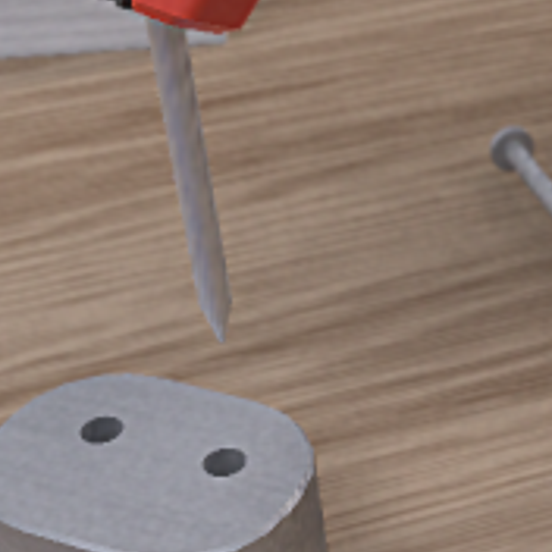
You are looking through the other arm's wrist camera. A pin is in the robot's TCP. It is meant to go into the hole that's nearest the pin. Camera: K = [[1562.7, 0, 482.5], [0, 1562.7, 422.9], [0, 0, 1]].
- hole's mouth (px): [224, 462]
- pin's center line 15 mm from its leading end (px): [191, 170]
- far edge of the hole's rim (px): [222, 448]
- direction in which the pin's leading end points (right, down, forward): [0.04, 0.77, 0.63]
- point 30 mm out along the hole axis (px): [161, 131]
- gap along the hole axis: 11 mm
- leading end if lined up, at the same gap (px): [203, 349]
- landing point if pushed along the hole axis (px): [243, 454]
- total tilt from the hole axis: 0°
